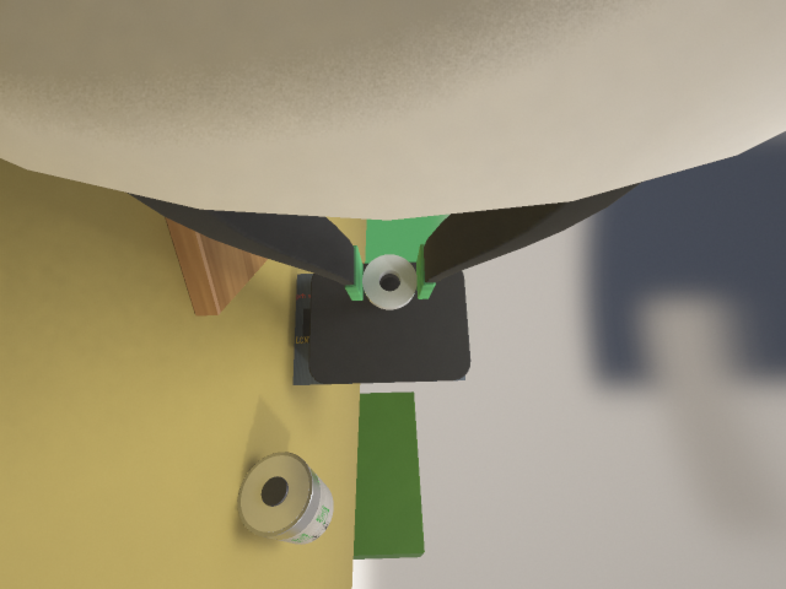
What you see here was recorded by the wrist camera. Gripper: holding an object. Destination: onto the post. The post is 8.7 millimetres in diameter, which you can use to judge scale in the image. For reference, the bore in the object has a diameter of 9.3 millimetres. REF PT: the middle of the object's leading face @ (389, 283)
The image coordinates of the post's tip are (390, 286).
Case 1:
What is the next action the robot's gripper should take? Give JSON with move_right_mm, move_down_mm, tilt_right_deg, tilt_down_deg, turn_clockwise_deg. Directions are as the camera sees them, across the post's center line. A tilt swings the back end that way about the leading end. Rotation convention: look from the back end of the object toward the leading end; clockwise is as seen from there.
{"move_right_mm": 0.1, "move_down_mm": 0.2, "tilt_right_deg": 0, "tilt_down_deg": 0, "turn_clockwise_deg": 0}
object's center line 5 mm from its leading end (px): (389, 280)
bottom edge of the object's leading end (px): (389, 309)
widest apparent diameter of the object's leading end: 53 px
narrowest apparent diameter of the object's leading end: 51 px
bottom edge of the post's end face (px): (390, 296)
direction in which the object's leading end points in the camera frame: [-0.01, 0.22, 0.97]
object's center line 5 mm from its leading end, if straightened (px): (389, 280)
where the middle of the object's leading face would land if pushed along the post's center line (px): (390, 286)
